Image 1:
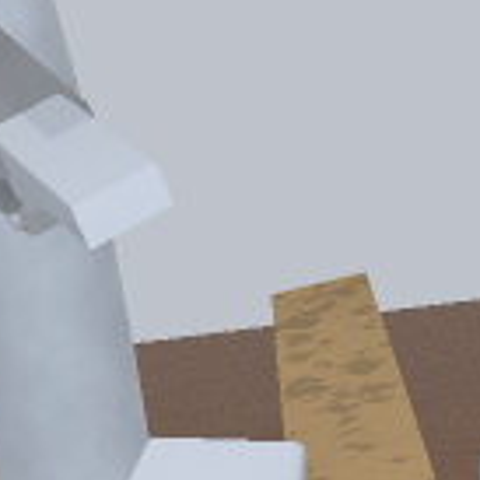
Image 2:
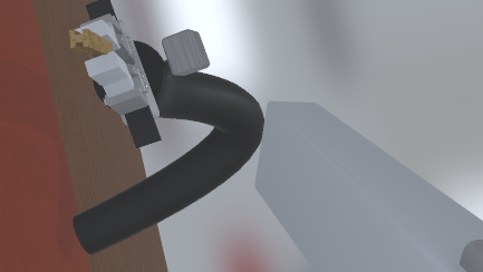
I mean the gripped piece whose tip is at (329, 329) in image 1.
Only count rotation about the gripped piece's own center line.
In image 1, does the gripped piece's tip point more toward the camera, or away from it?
away
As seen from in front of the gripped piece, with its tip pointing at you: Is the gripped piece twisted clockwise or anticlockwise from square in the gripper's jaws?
clockwise
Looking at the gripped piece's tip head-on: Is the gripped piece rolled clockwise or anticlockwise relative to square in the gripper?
clockwise
